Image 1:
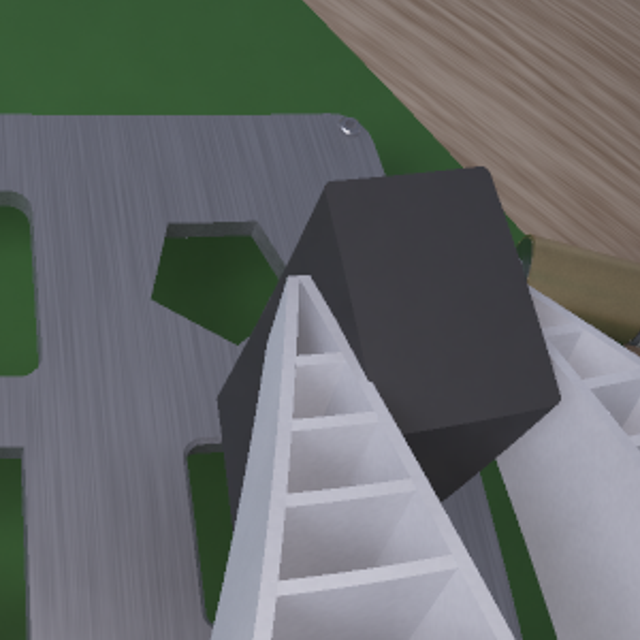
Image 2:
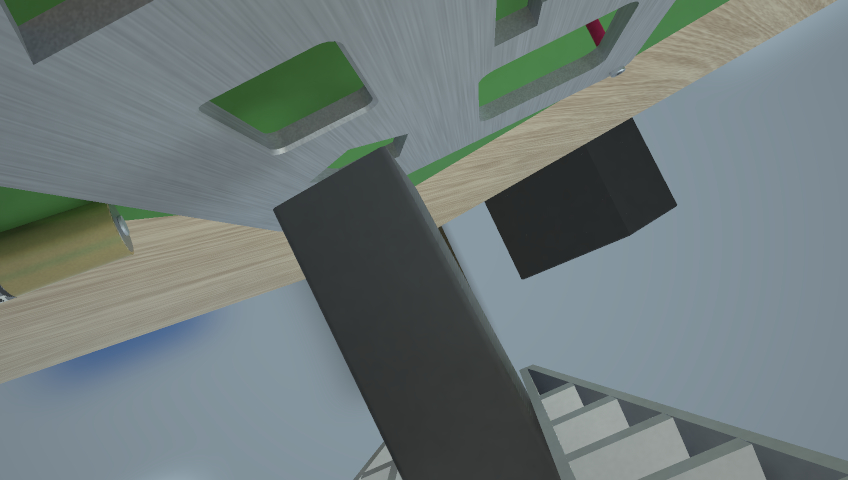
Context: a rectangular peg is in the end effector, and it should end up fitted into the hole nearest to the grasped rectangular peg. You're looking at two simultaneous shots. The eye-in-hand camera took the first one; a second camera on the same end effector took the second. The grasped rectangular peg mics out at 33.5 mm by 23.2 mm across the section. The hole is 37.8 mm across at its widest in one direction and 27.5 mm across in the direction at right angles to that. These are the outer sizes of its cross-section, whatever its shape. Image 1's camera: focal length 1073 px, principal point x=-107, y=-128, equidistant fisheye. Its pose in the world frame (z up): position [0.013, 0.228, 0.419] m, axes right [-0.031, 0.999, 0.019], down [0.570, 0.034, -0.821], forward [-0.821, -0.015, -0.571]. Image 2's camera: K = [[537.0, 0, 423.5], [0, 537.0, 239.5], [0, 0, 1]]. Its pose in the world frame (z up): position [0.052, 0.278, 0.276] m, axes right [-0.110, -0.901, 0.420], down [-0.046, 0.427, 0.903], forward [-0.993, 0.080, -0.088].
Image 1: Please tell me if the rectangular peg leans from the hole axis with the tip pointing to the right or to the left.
right
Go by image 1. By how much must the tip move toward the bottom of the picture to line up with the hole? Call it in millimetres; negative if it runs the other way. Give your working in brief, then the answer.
Tip at x=293, y=475, hole at x=269, y=526
Gap along the axis ≈ 21.7 mm
Pushed straight in, it lands at x=256, y=521
Its miss has a component of 6.4 px toward the top of the picture
Scale that way ≈ 4.87 px/mm
Offset = 6.4 / 4.87 = 1.3 mm
Final answer: 1.3
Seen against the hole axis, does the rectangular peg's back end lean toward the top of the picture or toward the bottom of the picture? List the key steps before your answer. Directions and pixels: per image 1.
Tip at x=293, y=475
50 mm back along its center line: x=392, y=356
If it were straight, that would be at x=406, y=321
The difference has a component of 32.4 px toward the bottom of the picture
At about 6.62 px/mm, that's 32.4 / 6.62 = 4.9 mm
Its back end leans asin(4.9 / 50) = 6° that way, so its tip points toward the top of the picture
Final answer: down
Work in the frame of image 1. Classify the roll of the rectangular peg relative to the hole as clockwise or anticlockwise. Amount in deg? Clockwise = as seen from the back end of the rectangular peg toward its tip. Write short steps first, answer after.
Across its tip, its midline runs from x=279, y=387 to x=306, y=568
Matched to the hole, that would run from x=279, y=387 to x=306, y=568
So it's rolled about 0°
Final answer: 0°
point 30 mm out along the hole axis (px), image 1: x=323, y=460
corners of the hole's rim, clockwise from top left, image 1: x=186, y=443, x=320, y=432, x=355, y=609, x=209, y=628
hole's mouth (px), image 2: x=299, y=108
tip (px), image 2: x=353, y=197
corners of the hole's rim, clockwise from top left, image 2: x=193, y=111, x=333, y=39, x=377, y=105, x=276, y=155
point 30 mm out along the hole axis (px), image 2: x=359, y=238
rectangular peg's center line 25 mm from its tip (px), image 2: x=409, y=305
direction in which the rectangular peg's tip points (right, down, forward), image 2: [-0.46, -0.86, 0.19]
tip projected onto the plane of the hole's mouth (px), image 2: x=311, y=104
